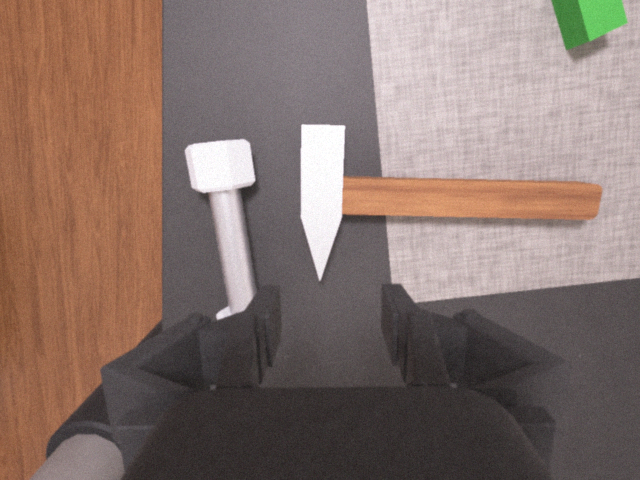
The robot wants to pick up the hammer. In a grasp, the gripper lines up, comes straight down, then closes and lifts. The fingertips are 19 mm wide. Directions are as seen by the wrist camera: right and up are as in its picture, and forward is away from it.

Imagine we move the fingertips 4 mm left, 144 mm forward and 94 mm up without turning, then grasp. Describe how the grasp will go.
It's held firmly, and lifts cleanly.

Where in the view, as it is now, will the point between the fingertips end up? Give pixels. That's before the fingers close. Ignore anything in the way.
(320, 152)

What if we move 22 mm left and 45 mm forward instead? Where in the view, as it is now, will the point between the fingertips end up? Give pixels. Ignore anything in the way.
(285, 291)

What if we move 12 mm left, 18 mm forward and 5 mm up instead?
(302, 289)
